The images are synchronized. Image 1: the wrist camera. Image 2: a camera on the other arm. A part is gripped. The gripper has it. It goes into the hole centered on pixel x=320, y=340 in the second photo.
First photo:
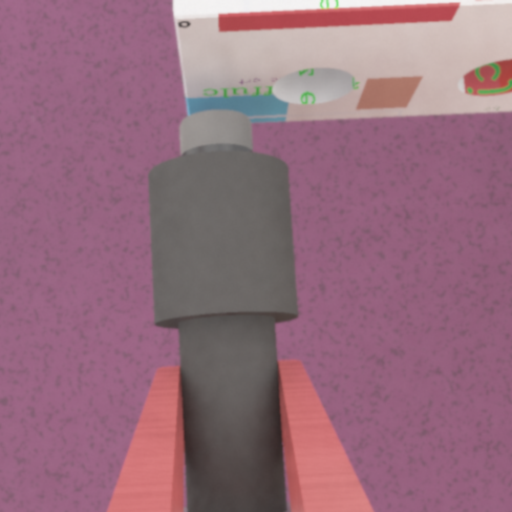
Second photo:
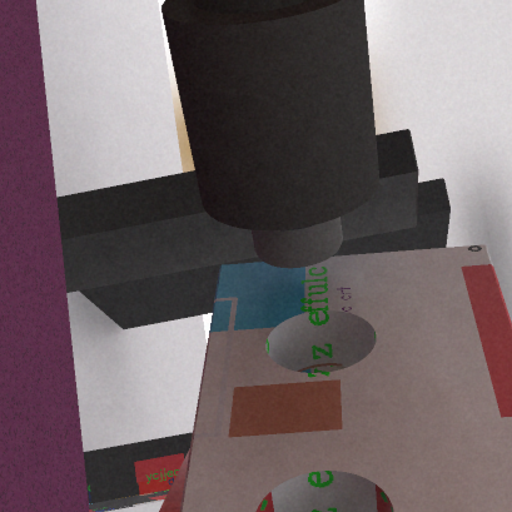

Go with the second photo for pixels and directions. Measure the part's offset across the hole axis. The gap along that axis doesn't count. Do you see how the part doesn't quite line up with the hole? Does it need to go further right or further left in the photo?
It needs to go further right.
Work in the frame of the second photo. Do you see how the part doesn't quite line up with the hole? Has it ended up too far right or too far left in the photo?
It's ended up too far left.
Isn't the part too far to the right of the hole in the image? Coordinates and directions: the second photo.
No
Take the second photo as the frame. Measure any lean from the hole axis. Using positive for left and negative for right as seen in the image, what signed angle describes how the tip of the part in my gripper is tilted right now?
-2°
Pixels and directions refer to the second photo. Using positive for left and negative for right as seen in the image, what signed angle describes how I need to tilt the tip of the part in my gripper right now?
2°
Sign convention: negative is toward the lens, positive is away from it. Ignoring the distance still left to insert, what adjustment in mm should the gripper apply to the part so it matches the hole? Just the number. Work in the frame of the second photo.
-11.5
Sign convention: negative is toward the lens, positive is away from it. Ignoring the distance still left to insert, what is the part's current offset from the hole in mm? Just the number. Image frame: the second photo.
11.5
